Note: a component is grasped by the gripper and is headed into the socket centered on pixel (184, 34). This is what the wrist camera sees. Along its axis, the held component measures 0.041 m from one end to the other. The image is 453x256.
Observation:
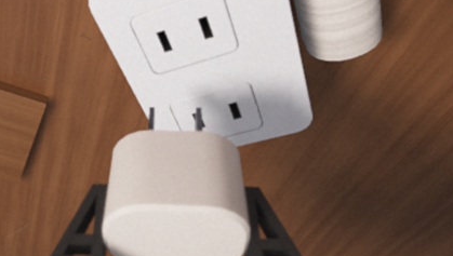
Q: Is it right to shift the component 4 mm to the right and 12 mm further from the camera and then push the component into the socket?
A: No. That move goes the wrong way. Roll the component 21° anticlockwise, as seen from its back end. Move the component 4 mm to the right and 12 mm nearer to the camera. Then guide it straight in.
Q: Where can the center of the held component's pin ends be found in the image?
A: (174, 114)
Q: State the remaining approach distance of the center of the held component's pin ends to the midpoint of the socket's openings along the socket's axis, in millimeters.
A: 21 mm
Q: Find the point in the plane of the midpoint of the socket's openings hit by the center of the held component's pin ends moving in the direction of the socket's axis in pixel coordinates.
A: (173, 69)
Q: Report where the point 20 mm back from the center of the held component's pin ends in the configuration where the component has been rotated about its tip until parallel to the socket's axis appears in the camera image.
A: (176, 168)
